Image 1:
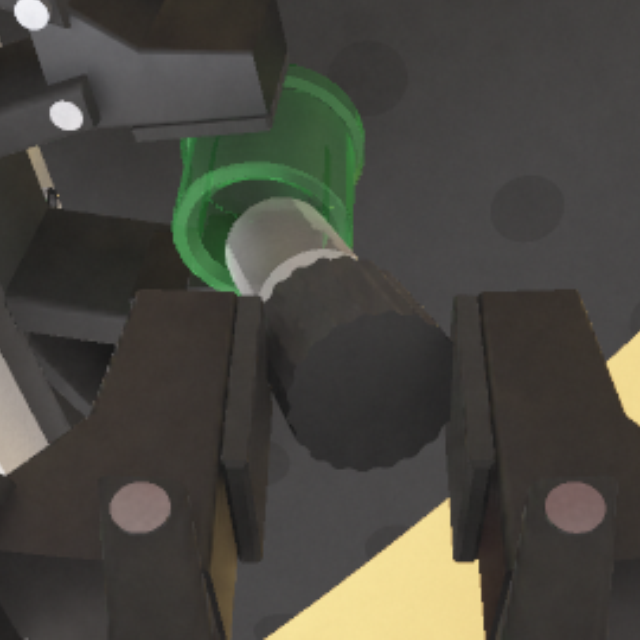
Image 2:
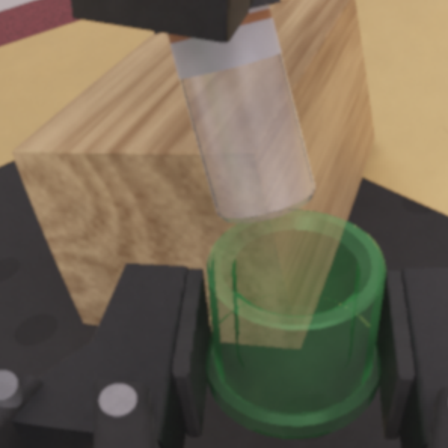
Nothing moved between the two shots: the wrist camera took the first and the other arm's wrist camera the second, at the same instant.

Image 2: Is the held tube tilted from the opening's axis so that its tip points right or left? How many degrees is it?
15° right
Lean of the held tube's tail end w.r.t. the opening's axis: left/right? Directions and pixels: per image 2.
Left
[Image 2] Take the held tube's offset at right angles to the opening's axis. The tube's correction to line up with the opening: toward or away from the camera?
Toward
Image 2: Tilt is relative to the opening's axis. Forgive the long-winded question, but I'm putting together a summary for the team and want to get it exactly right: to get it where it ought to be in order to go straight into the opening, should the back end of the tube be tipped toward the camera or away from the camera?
Toward
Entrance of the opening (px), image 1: (262, 237)
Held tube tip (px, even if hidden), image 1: (277, 246)
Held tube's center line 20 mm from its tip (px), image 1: (319, 310)
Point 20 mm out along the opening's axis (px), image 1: (249, 345)
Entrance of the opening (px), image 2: (296, 262)
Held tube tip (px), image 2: (267, 206)
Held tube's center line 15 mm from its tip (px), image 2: (238, 97)
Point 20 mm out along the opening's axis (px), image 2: (299, 136)
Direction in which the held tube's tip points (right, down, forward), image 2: [0.24, 0.97, 0.10]
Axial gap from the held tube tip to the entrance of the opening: 6.9 mm
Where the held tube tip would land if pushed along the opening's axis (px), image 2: (268, 245)
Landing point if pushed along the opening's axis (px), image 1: (280, 211)
